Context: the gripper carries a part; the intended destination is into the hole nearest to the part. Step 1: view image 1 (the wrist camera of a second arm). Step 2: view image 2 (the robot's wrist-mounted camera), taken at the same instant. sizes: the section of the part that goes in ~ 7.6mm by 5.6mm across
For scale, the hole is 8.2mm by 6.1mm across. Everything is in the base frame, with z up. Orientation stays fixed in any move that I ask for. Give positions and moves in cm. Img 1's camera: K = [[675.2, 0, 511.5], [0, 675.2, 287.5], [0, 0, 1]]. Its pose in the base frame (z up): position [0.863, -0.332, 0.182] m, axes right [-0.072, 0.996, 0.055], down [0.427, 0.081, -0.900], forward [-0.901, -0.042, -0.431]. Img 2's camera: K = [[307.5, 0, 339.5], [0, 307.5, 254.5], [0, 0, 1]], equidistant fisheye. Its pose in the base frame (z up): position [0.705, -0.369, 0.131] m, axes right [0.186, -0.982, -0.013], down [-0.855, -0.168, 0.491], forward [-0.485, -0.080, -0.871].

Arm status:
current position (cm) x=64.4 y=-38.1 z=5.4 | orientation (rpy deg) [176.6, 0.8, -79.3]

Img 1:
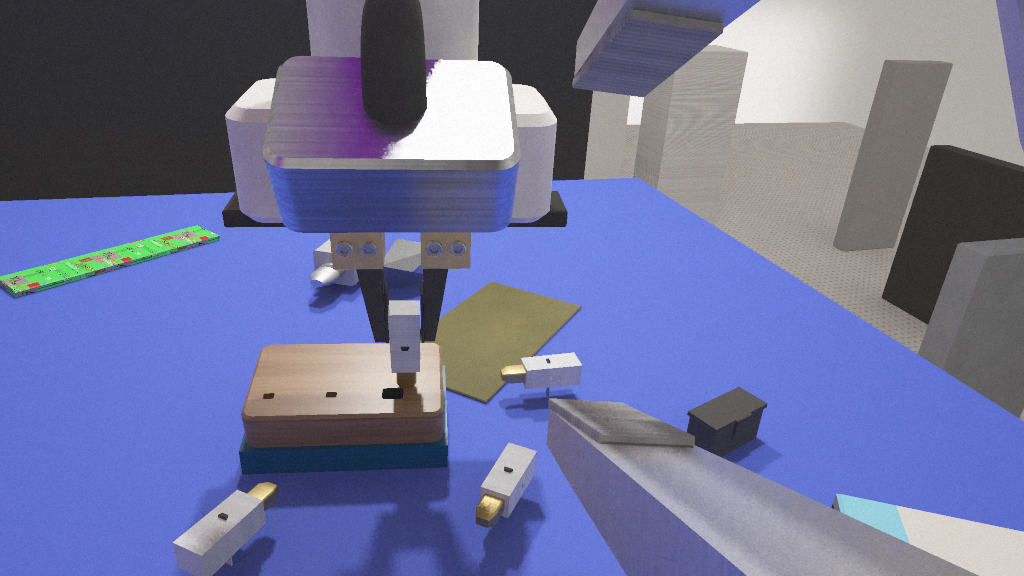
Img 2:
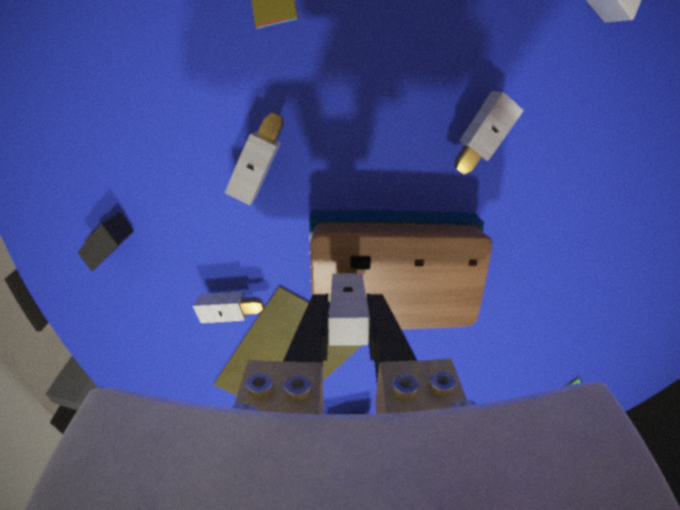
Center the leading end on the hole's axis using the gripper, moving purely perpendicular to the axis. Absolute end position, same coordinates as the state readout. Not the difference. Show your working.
Now at x=64.4 y=-38.1 z=5.4
Move by x=0.5 y=-0.5 z=-0.1
x: 64.4 + 0.5 = 64.9
y: -38.1 - 0.5 = -38.6
z: 5.4 - 0.1 = 5.3
So: x=64.9 y=-38.6 z=5.3
